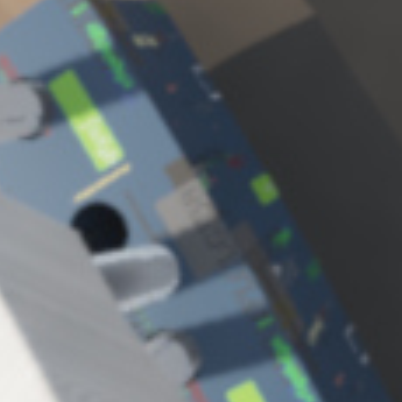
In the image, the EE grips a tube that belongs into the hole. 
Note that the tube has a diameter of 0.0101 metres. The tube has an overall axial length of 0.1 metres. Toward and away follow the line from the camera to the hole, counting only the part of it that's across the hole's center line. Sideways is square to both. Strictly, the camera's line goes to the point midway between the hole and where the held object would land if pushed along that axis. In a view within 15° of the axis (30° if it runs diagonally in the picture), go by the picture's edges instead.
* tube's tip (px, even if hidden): (154, 272)
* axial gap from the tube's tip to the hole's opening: 0.6 mm
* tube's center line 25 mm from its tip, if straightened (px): (115, 298)
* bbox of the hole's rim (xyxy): [69, 201, 128, 264]
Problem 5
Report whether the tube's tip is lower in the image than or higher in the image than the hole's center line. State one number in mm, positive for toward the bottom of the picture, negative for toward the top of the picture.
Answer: 11.3
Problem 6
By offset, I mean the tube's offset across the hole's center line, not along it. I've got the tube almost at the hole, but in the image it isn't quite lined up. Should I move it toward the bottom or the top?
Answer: top
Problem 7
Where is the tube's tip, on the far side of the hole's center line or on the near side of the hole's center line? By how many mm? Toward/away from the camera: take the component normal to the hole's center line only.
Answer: near side, 6.2 mm
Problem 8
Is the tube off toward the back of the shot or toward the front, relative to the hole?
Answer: Toward the front
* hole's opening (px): (98, 233)
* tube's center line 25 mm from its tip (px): (108, 284)
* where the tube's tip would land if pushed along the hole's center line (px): (155, 271)
